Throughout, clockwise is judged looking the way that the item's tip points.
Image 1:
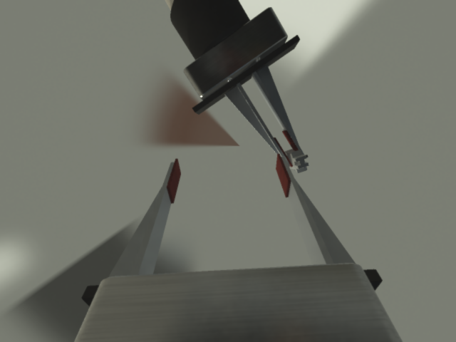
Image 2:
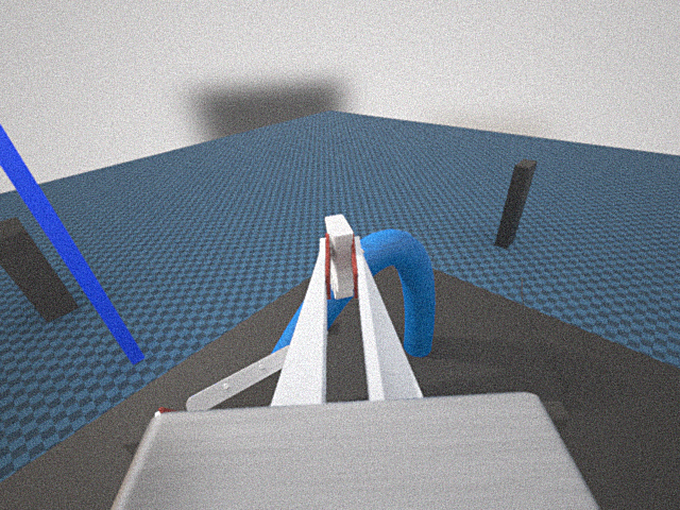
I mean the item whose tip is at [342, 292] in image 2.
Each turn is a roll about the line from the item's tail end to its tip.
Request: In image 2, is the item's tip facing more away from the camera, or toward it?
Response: Away
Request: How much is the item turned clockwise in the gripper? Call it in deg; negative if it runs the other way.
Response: -13
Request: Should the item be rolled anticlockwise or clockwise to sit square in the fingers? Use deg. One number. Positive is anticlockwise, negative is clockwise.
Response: -13
